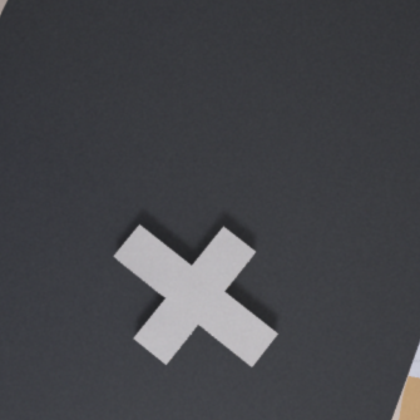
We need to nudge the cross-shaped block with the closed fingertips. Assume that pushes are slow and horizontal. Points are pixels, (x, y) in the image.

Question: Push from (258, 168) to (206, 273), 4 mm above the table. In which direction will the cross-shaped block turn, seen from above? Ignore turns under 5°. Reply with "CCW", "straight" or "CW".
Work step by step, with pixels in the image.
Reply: In the image, it goes mostly down.
The center of mass is at (195, 295).
The push's line passes through the center of mass.
Pushing down, through the center of mass, slides it with almost no turn.
Answer: straight
